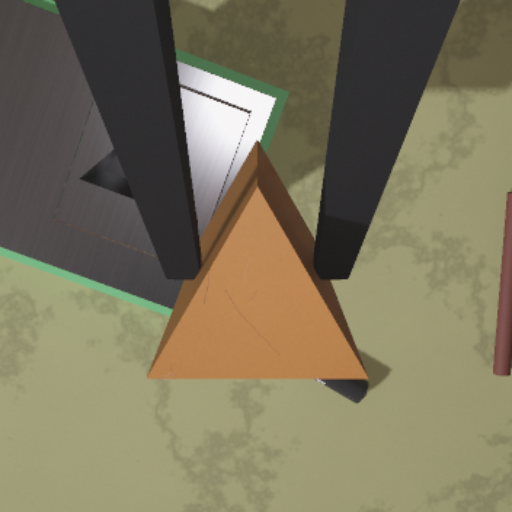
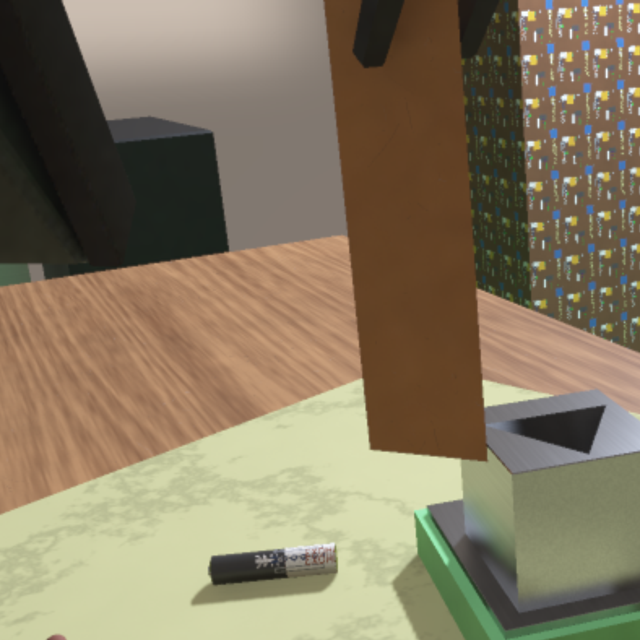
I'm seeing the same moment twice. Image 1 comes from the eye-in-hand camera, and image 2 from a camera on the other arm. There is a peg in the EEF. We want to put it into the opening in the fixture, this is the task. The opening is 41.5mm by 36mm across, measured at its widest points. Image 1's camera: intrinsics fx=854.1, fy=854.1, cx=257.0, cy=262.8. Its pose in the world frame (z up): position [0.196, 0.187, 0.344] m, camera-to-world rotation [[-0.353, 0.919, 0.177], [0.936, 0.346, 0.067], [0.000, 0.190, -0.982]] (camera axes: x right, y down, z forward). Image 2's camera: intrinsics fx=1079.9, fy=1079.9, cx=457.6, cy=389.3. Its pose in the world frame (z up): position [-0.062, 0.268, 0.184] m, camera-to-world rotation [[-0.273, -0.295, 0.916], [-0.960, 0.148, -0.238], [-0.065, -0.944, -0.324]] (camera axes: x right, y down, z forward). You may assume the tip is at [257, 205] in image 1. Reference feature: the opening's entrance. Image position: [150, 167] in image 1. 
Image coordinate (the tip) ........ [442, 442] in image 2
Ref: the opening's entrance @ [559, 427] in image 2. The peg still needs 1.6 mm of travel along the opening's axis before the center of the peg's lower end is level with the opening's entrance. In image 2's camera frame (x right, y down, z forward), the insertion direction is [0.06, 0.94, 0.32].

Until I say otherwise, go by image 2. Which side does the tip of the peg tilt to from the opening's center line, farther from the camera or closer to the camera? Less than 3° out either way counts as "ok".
ok
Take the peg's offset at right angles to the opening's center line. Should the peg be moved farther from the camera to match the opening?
Yes
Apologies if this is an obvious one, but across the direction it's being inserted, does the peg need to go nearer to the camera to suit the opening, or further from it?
further
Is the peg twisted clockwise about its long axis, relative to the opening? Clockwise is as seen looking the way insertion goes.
no
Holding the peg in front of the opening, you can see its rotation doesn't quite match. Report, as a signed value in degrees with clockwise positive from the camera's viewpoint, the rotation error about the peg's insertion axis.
-21 degrees
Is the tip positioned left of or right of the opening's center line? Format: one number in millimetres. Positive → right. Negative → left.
-35.1
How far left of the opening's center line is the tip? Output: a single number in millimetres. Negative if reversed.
35.1
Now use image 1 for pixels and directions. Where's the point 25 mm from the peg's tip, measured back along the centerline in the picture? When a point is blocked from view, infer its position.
[257, 216]
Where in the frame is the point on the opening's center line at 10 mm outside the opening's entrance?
[147, 169]
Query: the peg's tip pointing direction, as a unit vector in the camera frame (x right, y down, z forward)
[0.00, -0.20, 0.98]
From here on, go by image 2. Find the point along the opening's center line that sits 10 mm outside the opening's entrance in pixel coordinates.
[557, 396]
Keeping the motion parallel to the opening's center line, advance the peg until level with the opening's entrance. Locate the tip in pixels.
[443, 447]
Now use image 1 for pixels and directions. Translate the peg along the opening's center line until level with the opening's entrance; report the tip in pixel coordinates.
[257, 204]
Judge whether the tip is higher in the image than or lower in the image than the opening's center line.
lower
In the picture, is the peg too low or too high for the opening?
It's too low in the picture.
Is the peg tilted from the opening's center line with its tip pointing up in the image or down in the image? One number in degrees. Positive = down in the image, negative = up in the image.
0
